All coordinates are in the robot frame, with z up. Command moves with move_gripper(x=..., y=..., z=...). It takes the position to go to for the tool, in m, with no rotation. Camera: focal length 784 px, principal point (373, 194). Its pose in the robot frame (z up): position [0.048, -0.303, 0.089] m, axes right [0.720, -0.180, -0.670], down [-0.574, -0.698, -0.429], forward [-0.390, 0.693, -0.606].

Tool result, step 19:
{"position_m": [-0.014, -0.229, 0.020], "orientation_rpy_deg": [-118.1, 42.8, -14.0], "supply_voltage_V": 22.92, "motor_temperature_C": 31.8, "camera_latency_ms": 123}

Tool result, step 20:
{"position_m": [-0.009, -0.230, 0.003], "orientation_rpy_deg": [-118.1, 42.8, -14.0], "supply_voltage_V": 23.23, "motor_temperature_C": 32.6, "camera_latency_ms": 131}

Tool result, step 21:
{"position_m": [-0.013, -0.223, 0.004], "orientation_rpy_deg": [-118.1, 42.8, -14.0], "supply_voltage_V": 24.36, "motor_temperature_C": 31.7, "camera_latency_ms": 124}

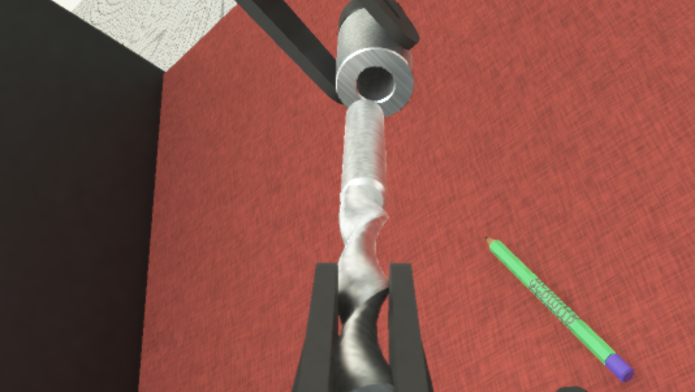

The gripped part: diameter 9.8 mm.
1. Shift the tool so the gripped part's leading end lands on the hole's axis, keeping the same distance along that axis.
move_gripper(x=-0.008, y=-0.223, z=0.005)
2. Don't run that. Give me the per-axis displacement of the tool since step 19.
[0.001, 0.006, -0.016]
